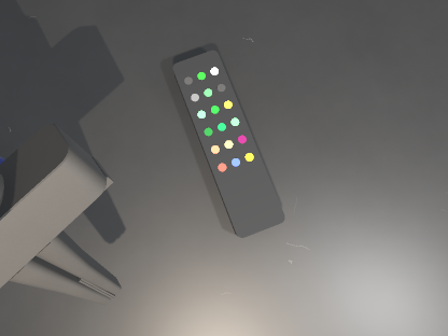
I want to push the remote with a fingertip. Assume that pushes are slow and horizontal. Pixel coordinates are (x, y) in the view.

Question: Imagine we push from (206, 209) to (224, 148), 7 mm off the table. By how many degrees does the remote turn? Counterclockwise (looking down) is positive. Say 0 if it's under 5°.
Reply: 13
